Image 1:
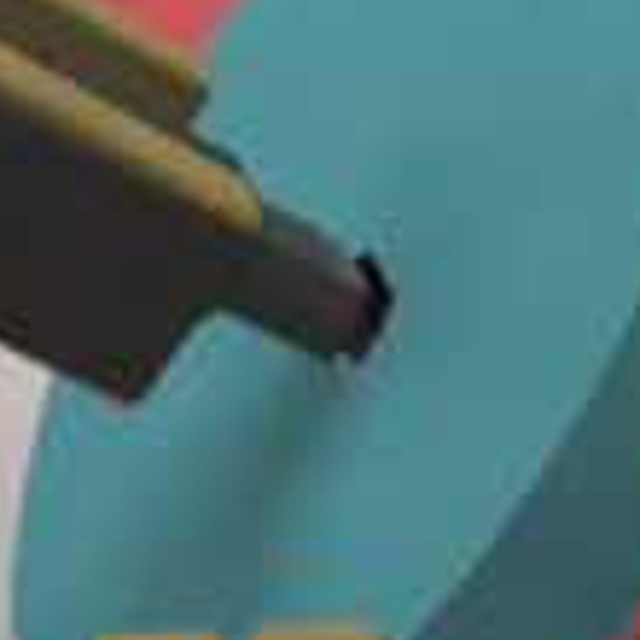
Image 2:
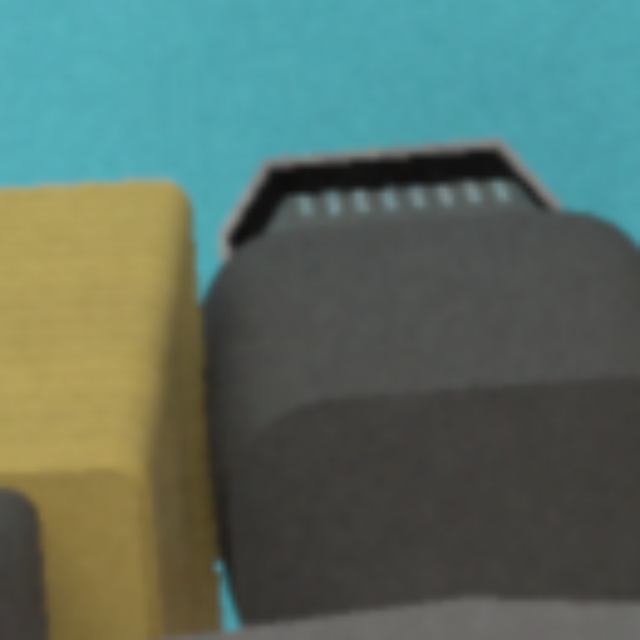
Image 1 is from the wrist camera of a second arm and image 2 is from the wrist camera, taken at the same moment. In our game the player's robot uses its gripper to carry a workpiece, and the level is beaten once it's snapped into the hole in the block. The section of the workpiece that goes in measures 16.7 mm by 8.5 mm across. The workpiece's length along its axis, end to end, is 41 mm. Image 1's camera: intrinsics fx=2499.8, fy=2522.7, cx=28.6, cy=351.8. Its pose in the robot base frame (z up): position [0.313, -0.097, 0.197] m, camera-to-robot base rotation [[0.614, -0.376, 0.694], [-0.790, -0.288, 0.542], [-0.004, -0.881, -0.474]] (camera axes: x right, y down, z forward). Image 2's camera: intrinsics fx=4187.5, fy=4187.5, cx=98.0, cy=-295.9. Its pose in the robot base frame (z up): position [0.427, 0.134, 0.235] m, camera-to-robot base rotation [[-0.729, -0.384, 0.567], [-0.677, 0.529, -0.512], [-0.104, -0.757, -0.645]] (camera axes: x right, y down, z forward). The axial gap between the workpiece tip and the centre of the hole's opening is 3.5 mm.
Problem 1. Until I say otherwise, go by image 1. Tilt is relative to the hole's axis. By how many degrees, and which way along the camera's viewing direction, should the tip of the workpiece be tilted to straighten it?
2.7° toward the camera

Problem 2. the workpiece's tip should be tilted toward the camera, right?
yes

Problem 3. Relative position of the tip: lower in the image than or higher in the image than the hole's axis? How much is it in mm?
Lower, 1 mm

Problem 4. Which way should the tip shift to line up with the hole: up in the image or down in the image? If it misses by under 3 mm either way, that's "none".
none

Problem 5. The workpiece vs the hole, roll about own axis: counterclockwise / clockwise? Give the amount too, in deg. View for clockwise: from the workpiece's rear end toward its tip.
Clockwise, 1.3°
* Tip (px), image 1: [332, 296]
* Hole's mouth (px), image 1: [360, 303]
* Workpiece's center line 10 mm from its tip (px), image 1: [260, 259]
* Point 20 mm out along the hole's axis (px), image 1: [212, 223]
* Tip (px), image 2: [405, 267]
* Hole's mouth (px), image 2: [391, 238]
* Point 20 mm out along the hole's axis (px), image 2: [403, 352]
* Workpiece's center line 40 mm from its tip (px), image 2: [482, 528]
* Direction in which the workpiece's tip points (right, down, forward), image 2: [-0.01, -0.14, 0.99]
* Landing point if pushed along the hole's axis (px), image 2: [402, 249]
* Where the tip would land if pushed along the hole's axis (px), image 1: [358, 310]
